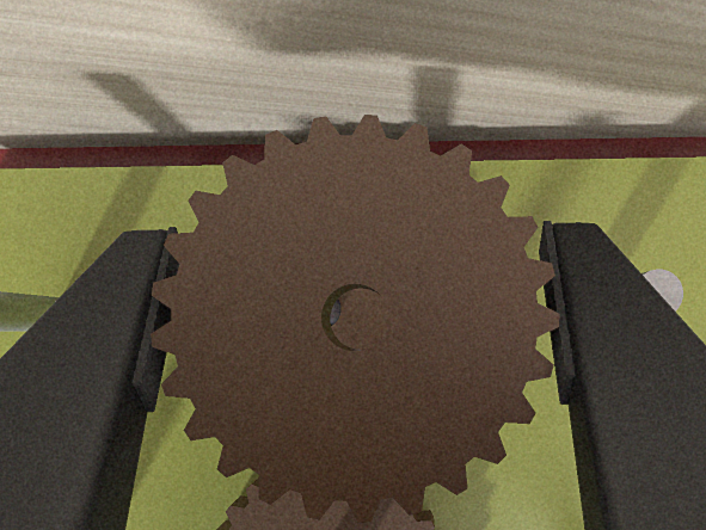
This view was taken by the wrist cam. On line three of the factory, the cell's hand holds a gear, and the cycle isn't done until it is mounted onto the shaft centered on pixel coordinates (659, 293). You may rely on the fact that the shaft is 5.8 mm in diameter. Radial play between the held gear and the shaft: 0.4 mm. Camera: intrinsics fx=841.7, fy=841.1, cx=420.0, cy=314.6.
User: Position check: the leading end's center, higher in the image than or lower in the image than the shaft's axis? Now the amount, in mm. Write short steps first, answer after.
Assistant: Leading end at (360, 318), shaft at (659, 293)
Gap along the axis ≈ 9.3 mm
Pushed straight on, it lands at (366, 320)
Its miss has a component of 27.0 px toward the bottom of the picture
Scale that way ≈ 8.35 px/mm
Offset = 27.0 / 8.35 = 3.2 mm
So: 3.2 mm lower

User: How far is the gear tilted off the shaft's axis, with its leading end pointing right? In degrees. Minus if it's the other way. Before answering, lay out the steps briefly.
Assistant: Leading end at (360, 318)
10 mm back along its center line: (353, 317)
If it were straight, that would be at (353, 317)
The difference has a component of 0.0 px right
At about 10.36 px/mm, that's 0.0 / 10.36 = 0.0 mm
Its back end leans asin(0.0 / 10) = 0° that way
So: 0

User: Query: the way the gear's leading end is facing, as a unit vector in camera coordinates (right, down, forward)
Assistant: [0.00, 0.02, 1.00]

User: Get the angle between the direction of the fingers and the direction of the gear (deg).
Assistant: 53

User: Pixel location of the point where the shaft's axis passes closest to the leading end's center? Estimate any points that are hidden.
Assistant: (683, 289)

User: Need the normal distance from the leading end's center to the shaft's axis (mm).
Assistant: 35.2

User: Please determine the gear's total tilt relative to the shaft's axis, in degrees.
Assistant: 0
